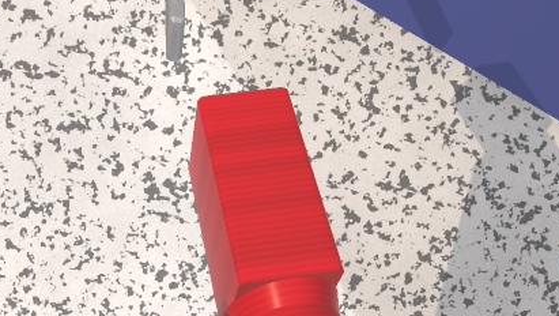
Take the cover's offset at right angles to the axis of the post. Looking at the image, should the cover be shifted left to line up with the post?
Yes
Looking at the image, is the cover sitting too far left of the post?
No
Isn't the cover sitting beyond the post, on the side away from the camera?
Yes
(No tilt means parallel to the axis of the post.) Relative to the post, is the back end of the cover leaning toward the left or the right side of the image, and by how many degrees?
Toward the right side, 9 degrees
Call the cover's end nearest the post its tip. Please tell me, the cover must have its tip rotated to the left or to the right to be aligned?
To the right.
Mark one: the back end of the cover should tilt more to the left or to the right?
left
